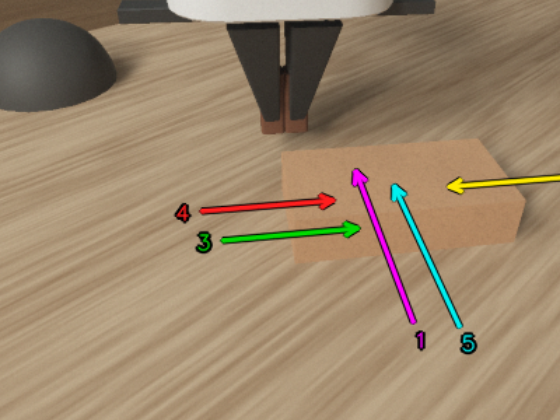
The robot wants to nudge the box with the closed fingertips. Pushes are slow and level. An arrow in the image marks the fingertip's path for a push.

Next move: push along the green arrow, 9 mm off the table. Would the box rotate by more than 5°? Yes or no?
Yes
